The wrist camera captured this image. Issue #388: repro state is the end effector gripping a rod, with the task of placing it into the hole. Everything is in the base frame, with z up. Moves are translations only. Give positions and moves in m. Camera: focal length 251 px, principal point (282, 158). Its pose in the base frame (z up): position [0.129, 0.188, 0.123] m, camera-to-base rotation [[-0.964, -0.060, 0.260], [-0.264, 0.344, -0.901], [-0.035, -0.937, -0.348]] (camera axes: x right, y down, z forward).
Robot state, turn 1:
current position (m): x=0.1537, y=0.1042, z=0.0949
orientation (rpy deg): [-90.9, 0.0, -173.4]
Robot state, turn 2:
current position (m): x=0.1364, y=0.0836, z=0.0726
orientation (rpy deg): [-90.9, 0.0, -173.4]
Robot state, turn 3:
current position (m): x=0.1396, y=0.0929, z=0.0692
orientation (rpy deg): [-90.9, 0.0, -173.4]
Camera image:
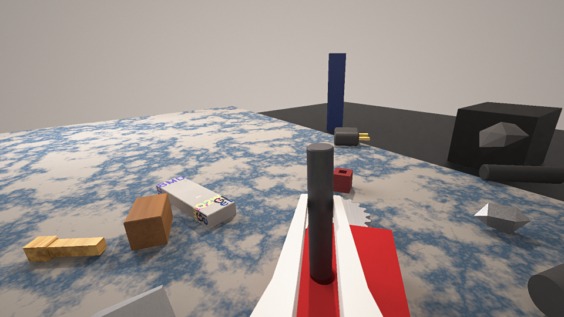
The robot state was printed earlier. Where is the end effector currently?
x=0.1396, y=0.0929, z=0.0692

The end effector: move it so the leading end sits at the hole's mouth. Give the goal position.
x=0.1385, y=0.0927, z=0.0680

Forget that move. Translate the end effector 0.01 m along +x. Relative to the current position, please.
x=0.0100, y=0.0000, z=0.0000

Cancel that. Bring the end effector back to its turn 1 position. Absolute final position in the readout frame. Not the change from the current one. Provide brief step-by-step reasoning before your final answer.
Now at x=0.1396, y=0.0929, z=0.0692
Move by x=0.0141, y=0.0113, z=0.0257
x: 0.1396 + 0.0141 = 0.1537
y: 0.0929 + 0.0113 = 0.1042
z: 0.0692 + 0.0257 = 0.0949
=> x=0.1537, y=0.1042, z=0.0949
